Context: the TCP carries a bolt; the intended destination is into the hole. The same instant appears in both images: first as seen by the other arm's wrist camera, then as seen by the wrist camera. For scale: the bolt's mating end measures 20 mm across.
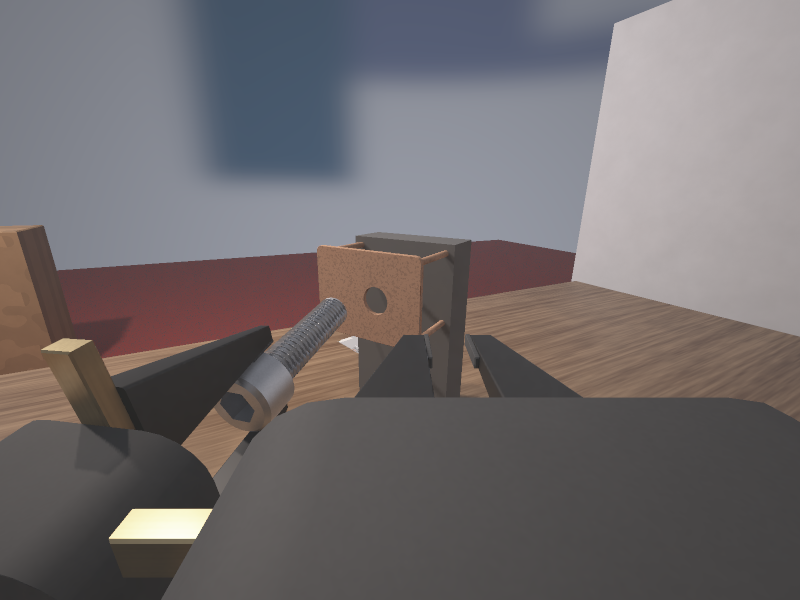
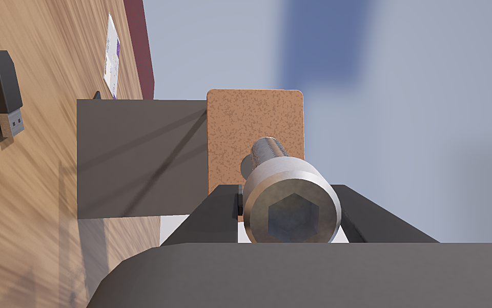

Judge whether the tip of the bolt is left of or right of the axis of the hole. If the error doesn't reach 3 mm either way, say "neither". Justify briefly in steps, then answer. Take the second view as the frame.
Tip at (266, 152), hole at (255, 168)
Gap along the axis ≈ 33.5 mm
Pushed straight in, it lands at (255, 153)
Its miss has a component of 0.6 px right
Scale that way ≈ 1.41 px/mm
Offset = 0.6 / 1.41 = 0.4 mm
Answer: neither
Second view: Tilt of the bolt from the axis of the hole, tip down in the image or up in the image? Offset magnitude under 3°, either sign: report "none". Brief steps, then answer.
Tip at (266, 152)
50 mm back along its center line: (276, 177)
If it were straight, that would be at (292, 149)
The difference has a component of 28.4 px down in the image
At about 2.27 px/mm, that's 28.4 / 2.27 = 12.5 mm
Its back end leans asin(12.5 / 50) = 14° that way, so its tip points up in the image
Answer: Up
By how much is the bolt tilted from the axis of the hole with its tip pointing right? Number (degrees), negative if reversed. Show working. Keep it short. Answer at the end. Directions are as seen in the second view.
Tip at (266, 152)
50 mm back along its center line: (276, 177)
If it were straight, that would be at (292, 149)
The difference has a component of 15.0 px left
At about 2.19 px/mm, that's 15.0 / 2.19 = 6.8 mm
Its back end leans asin(6.8 / 50) = 8° that way, so its tip points right
Answer: 8
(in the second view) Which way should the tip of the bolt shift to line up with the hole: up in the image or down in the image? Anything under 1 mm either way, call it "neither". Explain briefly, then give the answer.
Tip at (266, 152), hole at (255, 168)
Gap along the axis ≈ 33.5 mm
Pushed straight in, it lands at (255, 153)
Its miss has a component of 14.2 px up in the image
Scale that way ≈ 1.44 px/mm
Offset = 14.2 / 1.44 = 9.9 mm
Answer: Down
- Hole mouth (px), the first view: (375, 301)
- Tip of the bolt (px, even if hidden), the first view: (334, 310)
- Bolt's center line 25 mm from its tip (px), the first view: (315, 328)
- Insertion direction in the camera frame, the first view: [0.51, -0.25, 0.82]
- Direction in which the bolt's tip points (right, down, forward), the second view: [0.00, -0.22, 0.98]
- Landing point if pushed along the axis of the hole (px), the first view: (364, 298)
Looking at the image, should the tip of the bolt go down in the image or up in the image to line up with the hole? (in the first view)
Down
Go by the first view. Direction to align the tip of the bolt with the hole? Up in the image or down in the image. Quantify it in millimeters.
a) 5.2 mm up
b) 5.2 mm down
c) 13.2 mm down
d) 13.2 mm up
b
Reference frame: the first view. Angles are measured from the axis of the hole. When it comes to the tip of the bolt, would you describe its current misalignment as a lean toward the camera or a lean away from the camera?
Away
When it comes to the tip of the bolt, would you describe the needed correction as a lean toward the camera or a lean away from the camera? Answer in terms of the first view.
Toward
